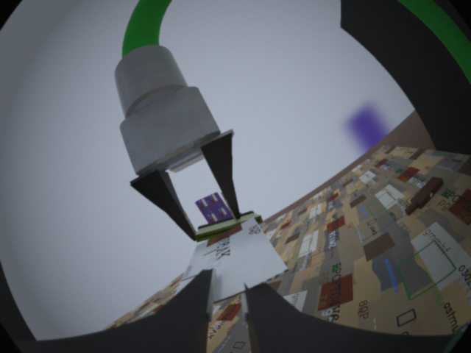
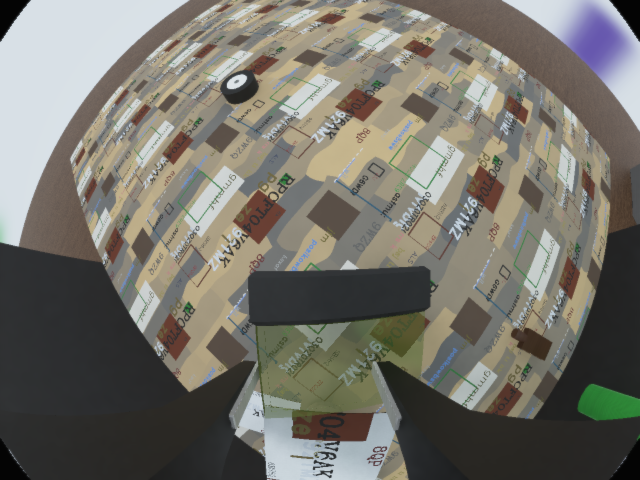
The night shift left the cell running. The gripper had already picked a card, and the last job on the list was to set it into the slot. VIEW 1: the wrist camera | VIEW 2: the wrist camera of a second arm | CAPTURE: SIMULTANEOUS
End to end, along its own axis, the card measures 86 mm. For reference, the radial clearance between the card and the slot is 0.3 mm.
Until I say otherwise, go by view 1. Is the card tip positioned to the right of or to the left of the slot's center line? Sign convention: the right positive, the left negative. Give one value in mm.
-3.8
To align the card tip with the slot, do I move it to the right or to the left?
right
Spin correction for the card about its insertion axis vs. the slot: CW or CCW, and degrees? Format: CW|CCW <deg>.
CW 11.6
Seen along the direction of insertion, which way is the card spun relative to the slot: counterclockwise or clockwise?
It's spun counterclockwise.
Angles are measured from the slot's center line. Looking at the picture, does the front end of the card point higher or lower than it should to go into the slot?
higher
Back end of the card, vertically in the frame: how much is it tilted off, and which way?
8.1°, down
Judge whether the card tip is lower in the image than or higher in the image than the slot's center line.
lower
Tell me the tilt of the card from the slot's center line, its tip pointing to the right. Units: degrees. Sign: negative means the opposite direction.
2.9
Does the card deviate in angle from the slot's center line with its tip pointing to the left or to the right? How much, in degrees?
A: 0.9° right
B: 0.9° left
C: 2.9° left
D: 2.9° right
D
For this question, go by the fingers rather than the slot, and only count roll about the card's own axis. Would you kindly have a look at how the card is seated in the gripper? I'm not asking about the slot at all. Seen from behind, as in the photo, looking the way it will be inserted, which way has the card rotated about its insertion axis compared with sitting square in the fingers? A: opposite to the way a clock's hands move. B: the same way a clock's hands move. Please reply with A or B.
A
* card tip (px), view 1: (224, 232)
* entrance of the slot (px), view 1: (229, 229)
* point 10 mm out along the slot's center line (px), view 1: (229, 231)
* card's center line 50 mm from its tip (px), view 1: (223, 259)
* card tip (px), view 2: (334, 412)
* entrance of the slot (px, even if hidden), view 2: (345, 405)
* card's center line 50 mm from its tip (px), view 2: (322, 477)
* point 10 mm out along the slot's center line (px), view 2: (345, 424)
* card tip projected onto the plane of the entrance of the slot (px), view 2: (334, 406)
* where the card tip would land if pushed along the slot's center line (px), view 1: (224, 231)
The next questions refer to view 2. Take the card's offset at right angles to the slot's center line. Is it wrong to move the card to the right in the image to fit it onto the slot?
No
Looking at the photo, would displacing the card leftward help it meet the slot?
No
